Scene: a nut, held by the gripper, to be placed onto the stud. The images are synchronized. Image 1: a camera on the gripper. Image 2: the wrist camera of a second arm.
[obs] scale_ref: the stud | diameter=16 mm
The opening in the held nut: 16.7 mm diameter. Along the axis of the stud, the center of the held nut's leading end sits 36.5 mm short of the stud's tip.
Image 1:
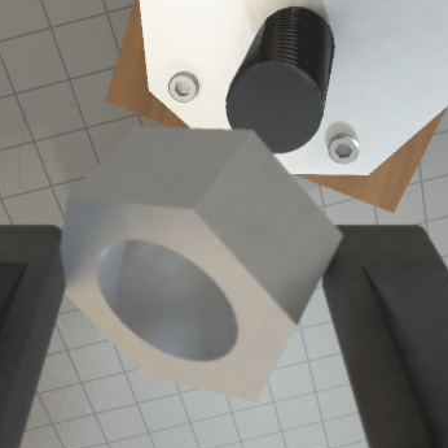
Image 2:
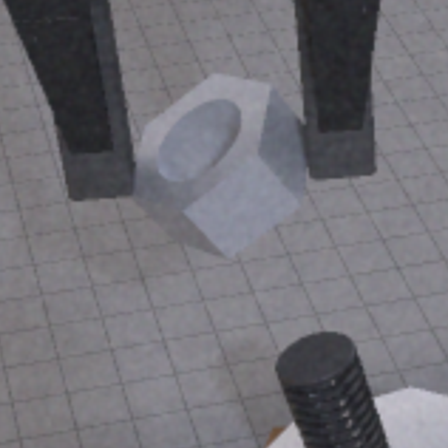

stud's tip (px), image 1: (273, 110)
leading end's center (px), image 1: (221, 220)
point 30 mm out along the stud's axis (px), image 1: (244, 193)
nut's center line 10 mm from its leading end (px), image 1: (180, 279)
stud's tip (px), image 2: (314, 355)
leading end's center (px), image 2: (244, 190)
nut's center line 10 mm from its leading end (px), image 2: (211, 153)
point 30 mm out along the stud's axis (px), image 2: (265, 218)
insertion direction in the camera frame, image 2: [0.28, 0.75, 0.60]
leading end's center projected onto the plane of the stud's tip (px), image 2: (305, 359)
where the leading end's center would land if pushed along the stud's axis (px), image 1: (262, 112)
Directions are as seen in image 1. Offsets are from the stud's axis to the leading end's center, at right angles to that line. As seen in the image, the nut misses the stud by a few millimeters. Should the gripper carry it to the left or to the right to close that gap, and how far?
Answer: To the right, 2 mm
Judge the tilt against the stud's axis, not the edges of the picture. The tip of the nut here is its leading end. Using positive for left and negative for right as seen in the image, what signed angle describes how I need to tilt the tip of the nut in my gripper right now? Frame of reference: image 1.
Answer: 11°
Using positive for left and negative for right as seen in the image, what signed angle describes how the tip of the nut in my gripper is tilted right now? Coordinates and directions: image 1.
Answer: -11°
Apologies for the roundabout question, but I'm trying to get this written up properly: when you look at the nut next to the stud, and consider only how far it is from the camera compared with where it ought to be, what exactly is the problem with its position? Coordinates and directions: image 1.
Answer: It's too far from the camera
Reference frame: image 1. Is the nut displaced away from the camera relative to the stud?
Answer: Yes
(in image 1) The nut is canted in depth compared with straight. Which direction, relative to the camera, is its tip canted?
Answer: Toward the camera
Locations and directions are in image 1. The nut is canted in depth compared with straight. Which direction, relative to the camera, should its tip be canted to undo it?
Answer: Away from the camera
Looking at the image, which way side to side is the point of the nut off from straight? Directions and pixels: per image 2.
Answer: Right
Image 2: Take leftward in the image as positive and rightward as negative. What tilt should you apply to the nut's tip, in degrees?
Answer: 18°
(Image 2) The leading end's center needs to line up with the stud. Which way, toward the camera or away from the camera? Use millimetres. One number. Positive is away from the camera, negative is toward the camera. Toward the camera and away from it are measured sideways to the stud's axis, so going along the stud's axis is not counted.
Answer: 0
